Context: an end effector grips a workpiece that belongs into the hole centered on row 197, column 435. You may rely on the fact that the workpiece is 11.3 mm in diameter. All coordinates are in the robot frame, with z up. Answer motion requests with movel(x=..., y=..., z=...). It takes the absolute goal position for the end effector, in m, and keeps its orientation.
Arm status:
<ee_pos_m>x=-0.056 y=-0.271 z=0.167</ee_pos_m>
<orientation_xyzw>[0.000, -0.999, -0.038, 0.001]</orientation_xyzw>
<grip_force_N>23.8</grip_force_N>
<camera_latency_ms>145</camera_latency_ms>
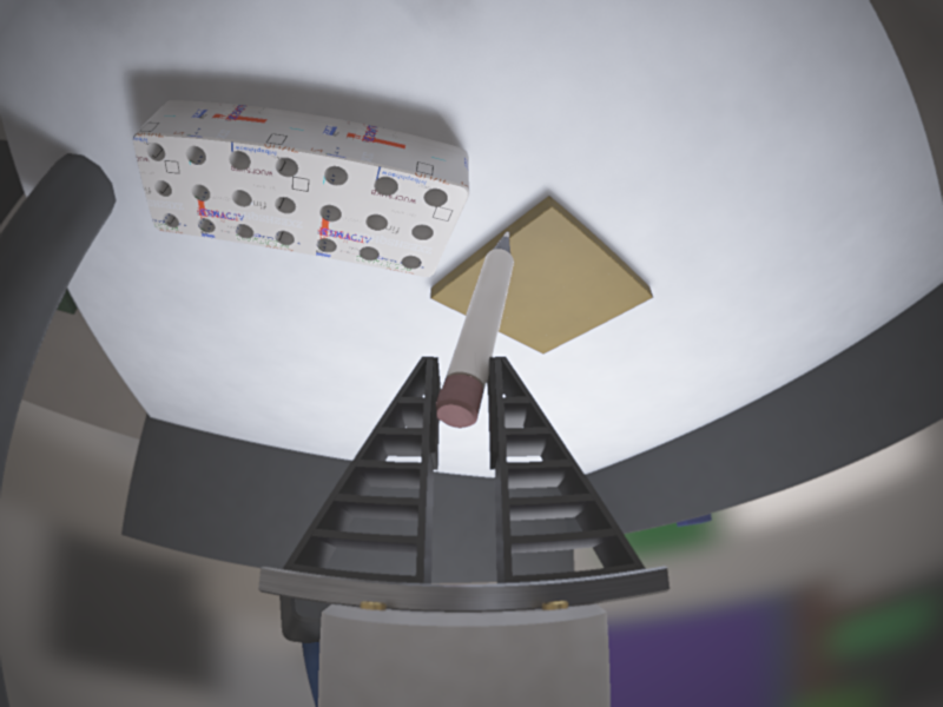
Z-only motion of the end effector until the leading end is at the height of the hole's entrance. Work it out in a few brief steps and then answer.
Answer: Now at x=-0.056 y=-0.271 z=0.167
Move by x=0.000 y=0.000 z=-0.045
x: -0.056 + 0.000 = -0.056
y: -0.271 + 0.000 = -0.271
z: 0.167 - 0.045 = 0.122
=> movel(x=-0.056, y=-0.271, z=0.122)
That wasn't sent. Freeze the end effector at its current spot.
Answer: movel(x=-0.056, y=-0.271, z=0.167)
